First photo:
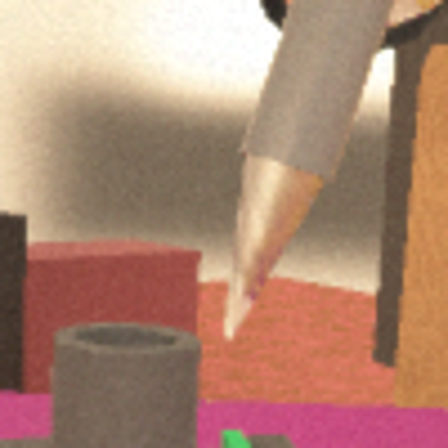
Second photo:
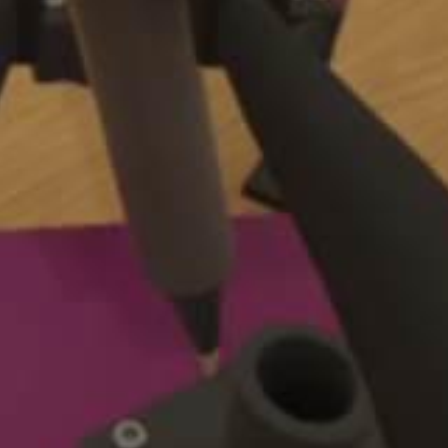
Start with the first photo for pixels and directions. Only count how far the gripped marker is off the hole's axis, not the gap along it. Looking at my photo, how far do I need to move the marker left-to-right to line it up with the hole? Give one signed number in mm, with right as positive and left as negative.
-16.6 mm
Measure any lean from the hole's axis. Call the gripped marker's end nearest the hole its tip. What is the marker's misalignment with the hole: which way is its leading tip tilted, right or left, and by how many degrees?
Left, 16 degrees
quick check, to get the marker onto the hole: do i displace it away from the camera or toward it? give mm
away from the camera, 1.0 mm
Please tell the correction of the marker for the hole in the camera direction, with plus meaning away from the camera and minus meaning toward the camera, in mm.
+1.0 mm
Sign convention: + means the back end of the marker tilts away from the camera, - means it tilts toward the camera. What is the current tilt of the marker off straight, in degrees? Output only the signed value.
+2
